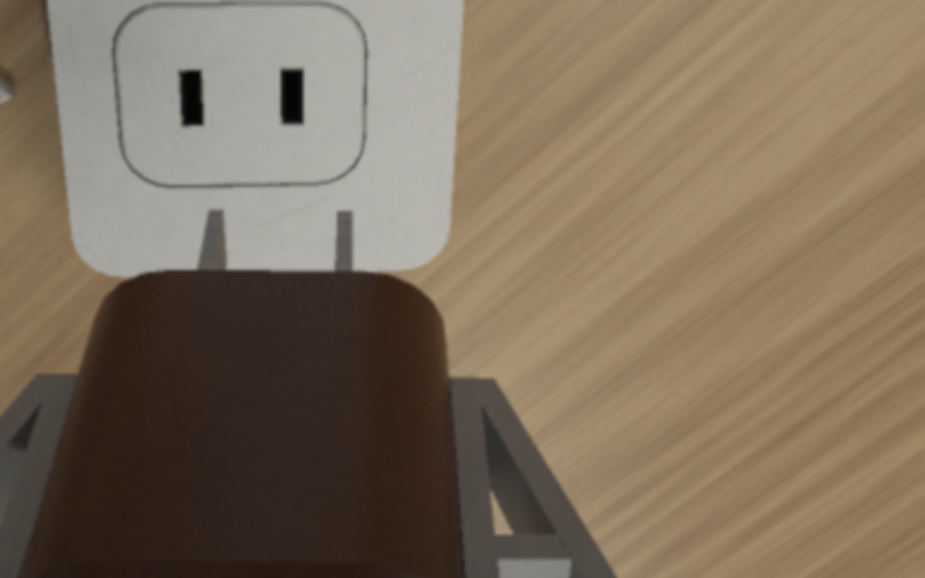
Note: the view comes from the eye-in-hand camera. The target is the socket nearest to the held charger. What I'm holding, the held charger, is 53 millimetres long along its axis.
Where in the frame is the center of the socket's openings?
[241, 97]

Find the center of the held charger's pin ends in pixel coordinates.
[281, 234]

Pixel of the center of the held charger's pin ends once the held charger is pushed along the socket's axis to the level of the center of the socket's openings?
[273, 79]

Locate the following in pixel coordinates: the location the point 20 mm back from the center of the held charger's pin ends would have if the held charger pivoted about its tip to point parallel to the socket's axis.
[287, 348]

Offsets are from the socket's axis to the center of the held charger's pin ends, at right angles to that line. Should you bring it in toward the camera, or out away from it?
Out away from it

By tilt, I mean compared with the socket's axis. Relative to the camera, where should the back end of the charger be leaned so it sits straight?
Toward the camera

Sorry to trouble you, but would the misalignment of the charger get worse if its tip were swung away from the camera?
No

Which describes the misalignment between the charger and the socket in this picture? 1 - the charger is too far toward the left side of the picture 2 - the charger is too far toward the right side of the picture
2

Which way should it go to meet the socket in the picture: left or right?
Left

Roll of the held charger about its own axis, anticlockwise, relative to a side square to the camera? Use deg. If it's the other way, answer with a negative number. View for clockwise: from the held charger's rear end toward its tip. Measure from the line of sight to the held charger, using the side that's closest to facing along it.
+7

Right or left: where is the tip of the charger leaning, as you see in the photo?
right

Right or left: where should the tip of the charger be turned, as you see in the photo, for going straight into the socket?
left
